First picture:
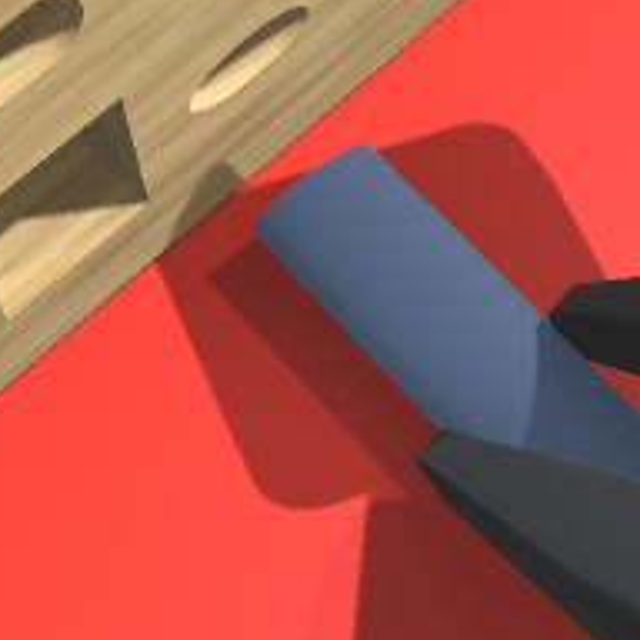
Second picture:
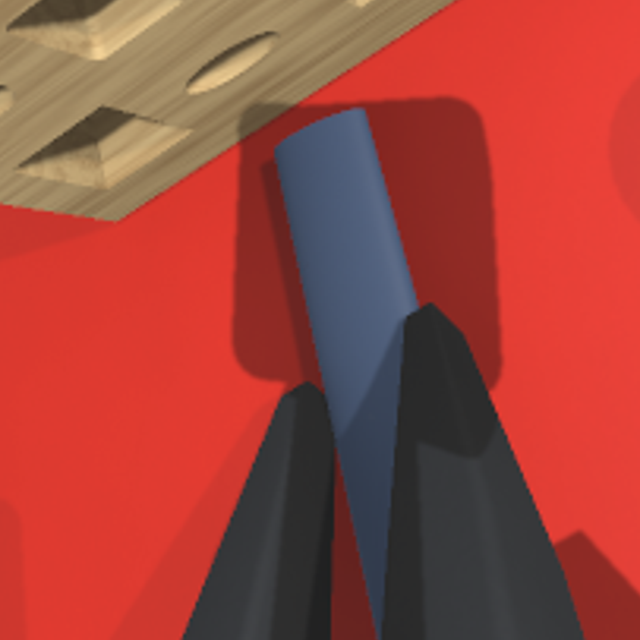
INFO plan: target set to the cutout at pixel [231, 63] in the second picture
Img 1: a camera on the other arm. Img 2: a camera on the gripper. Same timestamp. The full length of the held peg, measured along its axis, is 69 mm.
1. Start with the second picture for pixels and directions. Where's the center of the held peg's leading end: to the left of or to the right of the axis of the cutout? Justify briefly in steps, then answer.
Tip at [318, 131], cutout at [231, 63]
Gap along the axis ≈ 8.1 mm
Pushed straight in, it lands at [304, 89]
Its miss has a component of 61.9 px to the right
Scale that way ≈ 6.16 px/mm
Offset = 61.9 / 6.16 = 10.0 mm
=> Right

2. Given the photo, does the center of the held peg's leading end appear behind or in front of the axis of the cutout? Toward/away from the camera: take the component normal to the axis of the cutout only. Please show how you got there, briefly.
The second picture: tip at [318, 131], cutout at [231, 63]
The first picture: tip at [312, 188], cutout at [250, 58]
Let g be the gap along the axis, d the offset away from the second picture's camera, and s the offset to the right in the second picture
s ≈ 10.0 mm
In the second picture it looks 15.0 mm out along the axis: 0.87 g + 0.49 d - 0.02 s = 15.0
In the first picture it looks 7.6 mm across the axis (down is positive): 0.81 d - 0.59 s = 7.6
Solving: g = 8.1 mm, d = 16.7 mm
=> Behind

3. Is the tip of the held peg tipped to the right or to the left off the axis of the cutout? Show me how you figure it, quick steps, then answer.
Tip at [318, 131]
30 mm back along its center line: [364, 318]
If it were straight, that would be at [379, 310]
The difference has a component of 17.1 px to the left
At about 6.77 px/mm, that's 17.1 / 6.77 = 2.5 mm
Its rear end leans asin(2.5 / 30) = 5° that way, so its tip points to the right
=> Right

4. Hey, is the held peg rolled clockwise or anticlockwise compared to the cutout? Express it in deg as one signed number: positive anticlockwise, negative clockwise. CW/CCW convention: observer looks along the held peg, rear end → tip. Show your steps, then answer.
Across its tip, its midline runs from [276, 152] to [362, 109]
Matched to the cutout, that would run from [276, 152] to [362, 109]
So it's rolled about 0°
=> 0

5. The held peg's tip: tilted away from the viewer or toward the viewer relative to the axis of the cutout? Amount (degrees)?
3° toward

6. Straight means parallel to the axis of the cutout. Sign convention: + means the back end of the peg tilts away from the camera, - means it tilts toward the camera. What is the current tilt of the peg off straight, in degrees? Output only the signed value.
+3

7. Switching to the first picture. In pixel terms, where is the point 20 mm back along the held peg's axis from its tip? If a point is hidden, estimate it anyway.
[418, 298]

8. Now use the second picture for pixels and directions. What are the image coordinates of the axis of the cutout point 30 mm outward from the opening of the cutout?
[285, 247]

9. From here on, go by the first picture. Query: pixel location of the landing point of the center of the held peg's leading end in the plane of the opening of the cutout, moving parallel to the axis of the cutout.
[266, 150]

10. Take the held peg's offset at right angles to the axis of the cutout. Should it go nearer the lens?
Yes

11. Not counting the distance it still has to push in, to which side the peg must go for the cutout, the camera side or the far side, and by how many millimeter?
To the camera side, 18.1 mm.
